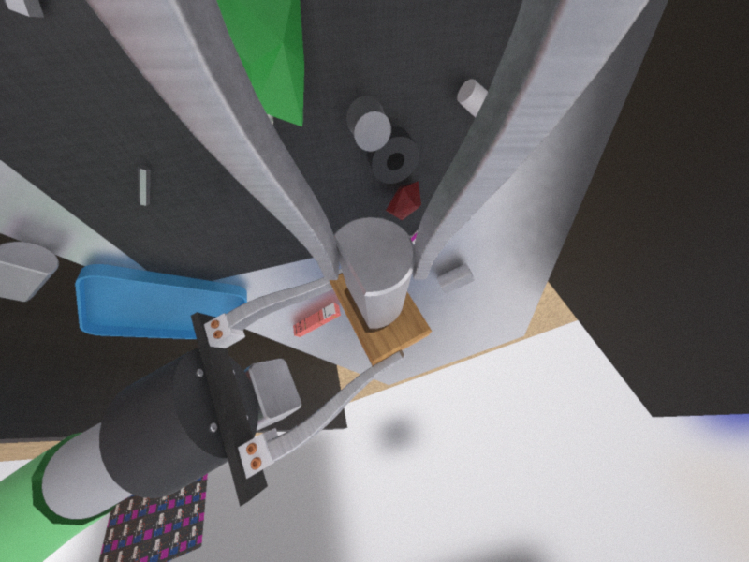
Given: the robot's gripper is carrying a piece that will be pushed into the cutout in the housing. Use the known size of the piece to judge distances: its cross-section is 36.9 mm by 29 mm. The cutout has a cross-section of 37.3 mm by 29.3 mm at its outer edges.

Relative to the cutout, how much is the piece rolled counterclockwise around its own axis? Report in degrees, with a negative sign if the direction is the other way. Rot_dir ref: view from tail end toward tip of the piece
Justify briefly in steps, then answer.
Across its tip, its midline runs from (353, 308) to (392, 289)
Matched to the cutout, that would run from (353, 308) to (392, 289)
So it's rolled about 0°
=> 0

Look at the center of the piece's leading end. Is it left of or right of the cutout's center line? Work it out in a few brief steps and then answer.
Tip at (373, 298), cutout at (369, 303)
Gap along the axis ≈ 8.1 mm
Pushed straight in, it lands at (373, 303)
Its miss has a component of 4.3 px right
Scale that way ≈ 1.57 px/mm
Offset = 4.3 / 1.57 = 2.7 mm
=> right

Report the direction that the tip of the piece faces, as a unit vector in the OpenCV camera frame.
[0.02, 0.40, 0.92]
